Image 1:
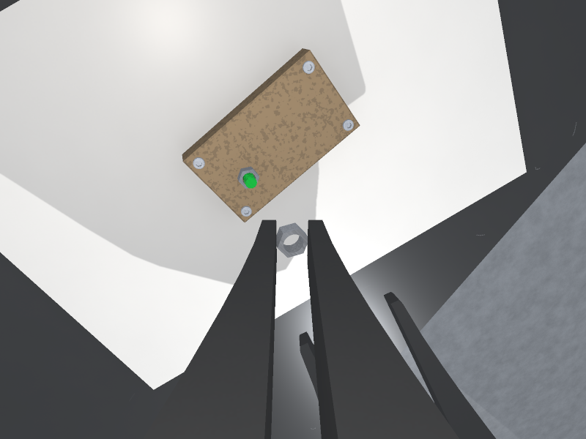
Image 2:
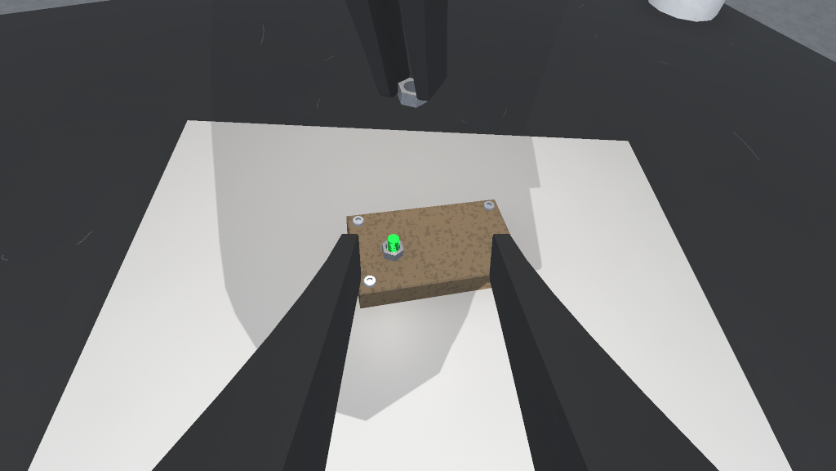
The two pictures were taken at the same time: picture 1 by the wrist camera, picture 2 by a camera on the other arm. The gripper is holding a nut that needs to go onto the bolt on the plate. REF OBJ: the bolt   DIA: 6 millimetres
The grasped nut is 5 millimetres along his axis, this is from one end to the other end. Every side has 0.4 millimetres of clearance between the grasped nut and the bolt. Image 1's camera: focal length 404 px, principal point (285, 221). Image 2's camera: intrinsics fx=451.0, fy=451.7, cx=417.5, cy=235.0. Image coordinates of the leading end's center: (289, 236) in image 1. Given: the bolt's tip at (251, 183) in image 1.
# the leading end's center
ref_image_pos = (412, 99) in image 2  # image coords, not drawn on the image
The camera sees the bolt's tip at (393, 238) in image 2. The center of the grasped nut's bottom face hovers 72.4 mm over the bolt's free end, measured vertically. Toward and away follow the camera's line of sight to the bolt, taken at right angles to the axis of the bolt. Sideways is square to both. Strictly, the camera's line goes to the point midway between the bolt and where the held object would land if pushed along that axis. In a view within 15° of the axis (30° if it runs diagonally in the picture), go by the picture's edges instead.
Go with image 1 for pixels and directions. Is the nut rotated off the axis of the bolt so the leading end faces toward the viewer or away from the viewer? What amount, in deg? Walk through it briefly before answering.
Leading end at (289, 236)
10 mm back along its center line: (297, 251)
If it were straight, that would be at (297, 250)
The difference has a component of 0.0 px away from the viewer
At about 2.58 px/mm, that's 0.0 / 2.58 = 0.0 mm
Its rear end leans asin(0.0 / 10) = 0° that way
So: 0 deg

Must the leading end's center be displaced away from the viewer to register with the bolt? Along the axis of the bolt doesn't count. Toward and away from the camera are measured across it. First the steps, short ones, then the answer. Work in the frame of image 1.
Image 1: leading end at (289, 236), bolt at (251, 183)
Image 2: leading end at (412, 99), bolt at (393, 238)
Let g be the gap along the axis, d the offset away from image 1's camera, and s the offset to the right in image 1
s ≈ 3.4 mm
In image 1 it looks 21.9 mm out along the axis: 0.39 g + 0.92 d - 0.02 s = 21.9
In image 2 it looks 50.4 mm out along the axis: 0.62 g - 0.78 d + 0.01 s = 50.4
Solving: g = 72.6 mm, d = -6.9 mm
So: Yes
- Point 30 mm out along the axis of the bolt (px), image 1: (263, 207)
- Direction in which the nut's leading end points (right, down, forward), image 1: [-0.25, -0.44, 0.86]
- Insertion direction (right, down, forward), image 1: [-0.25, -0.43, 0.86]
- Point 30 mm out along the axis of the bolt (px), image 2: (396, 194)
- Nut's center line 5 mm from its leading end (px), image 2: (413, 86)
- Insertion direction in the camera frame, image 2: [-0.09, 0.62, 0.78]
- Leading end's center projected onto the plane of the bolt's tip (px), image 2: (401, 227)
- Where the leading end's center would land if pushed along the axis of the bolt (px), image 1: (251, 168)

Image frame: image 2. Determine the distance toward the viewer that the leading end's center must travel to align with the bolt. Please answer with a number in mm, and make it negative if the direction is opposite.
7.1

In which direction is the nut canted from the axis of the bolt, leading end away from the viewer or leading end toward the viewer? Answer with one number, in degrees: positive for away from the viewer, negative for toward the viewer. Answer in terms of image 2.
0

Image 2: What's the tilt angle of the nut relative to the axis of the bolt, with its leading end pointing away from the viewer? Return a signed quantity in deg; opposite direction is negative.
0
